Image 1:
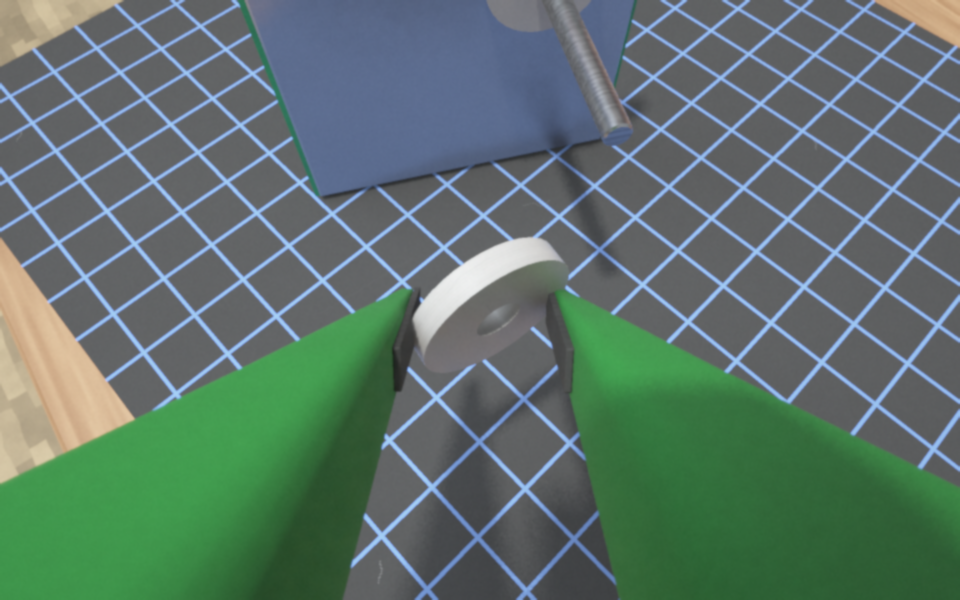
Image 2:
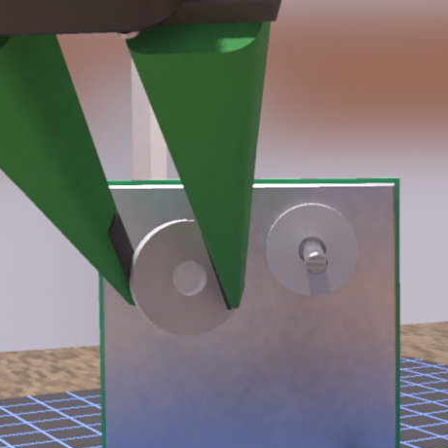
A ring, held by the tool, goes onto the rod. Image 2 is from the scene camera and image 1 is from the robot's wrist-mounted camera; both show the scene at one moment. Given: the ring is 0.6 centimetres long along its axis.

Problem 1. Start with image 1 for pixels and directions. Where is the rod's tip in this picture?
[618, 136]

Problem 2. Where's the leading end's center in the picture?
[482, 296]

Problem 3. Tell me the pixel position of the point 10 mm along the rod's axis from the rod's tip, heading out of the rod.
[635, 173]

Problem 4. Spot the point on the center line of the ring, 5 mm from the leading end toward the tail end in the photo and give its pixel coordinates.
[496, 316]

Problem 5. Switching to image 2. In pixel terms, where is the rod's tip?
[316, 263]

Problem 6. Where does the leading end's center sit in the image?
[185, 276]

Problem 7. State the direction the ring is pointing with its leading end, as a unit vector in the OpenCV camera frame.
[-0.31, -0.04, 0.95]

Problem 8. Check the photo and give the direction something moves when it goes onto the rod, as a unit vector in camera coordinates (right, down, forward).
[-0.01, -0.07, 1.00]

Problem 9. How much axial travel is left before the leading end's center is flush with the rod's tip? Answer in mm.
29 mm

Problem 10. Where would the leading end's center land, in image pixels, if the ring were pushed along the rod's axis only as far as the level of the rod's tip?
[192, 266]

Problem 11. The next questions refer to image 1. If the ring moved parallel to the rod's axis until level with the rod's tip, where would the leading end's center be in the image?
[446, 173]

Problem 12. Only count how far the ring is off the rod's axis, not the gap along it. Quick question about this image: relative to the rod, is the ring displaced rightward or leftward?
It's displaced leftward.

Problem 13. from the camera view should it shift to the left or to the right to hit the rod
to the right

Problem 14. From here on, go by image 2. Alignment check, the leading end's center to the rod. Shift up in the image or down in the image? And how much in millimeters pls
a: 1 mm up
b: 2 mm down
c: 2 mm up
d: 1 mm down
a

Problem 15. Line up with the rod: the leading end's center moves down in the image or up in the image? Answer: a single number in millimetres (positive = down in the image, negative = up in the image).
-1
